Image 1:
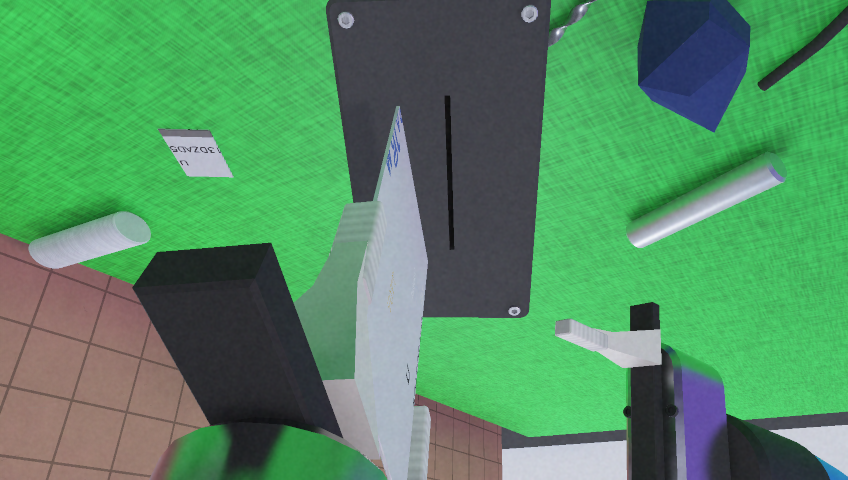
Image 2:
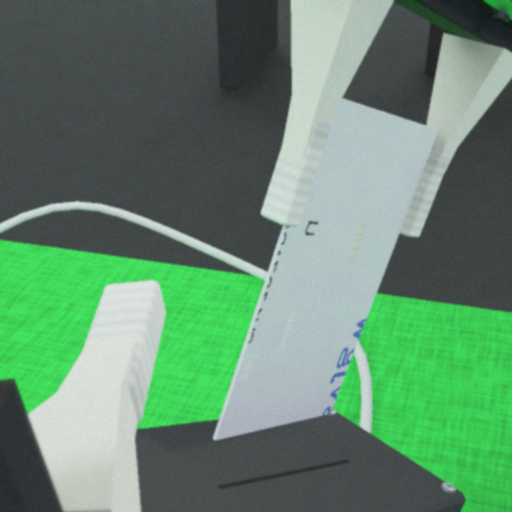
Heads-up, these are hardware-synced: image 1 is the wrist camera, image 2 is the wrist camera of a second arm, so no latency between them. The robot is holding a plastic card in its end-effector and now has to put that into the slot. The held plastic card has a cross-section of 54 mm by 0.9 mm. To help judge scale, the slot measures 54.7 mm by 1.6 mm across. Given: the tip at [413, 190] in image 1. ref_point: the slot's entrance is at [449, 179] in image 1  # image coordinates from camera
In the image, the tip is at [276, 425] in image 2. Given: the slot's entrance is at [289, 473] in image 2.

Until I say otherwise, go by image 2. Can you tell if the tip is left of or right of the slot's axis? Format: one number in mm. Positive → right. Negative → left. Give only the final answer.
-8

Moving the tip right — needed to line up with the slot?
Yes

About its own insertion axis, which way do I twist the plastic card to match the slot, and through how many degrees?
Clockwise, through 5 degrees.

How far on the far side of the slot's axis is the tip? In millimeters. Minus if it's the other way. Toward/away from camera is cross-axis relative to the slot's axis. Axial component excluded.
7

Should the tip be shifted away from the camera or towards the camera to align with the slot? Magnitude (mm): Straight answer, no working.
7 mm towards
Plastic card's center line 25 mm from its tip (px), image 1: [406, 239]
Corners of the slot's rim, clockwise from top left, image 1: [444, 98], [450, 98], [454, 248], [449, 248]
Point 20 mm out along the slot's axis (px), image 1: [447, 215]
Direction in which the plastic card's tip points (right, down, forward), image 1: [0.06, -0.59, 0.80]
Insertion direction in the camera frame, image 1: [0.06, -0.59, 0.80]
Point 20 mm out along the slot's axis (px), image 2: [313, 408]
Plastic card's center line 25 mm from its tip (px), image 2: [306, 343]
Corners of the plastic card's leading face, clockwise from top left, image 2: [216, 438], [325, 413], [327, 414], [218, 440]
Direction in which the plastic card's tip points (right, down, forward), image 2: [-0.29, 0.89, 0.34]
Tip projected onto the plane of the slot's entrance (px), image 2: [267, 452]
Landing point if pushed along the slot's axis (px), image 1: [415, 175]
